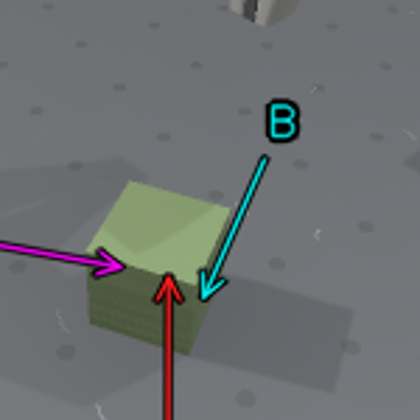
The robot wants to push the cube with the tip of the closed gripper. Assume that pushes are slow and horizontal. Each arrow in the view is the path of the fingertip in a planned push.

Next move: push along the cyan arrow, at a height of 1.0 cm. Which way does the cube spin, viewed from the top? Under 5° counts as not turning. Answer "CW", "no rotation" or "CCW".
CW
